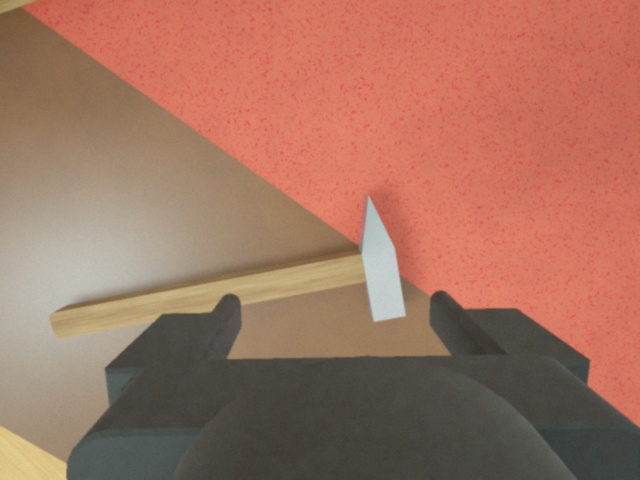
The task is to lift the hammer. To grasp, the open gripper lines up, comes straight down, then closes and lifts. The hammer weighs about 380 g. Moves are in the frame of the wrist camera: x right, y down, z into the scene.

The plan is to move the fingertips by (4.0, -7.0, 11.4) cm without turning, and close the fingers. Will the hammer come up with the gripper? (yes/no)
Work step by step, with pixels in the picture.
Open fingertips: (329, 186) and (440, 184)
Their height above the table: 1.5 cm
Way in: clear.
The fingers overlap it by 0.9 cm from their tips.
They only catch its edge, so the first finger pushes it aside.
Answer: no
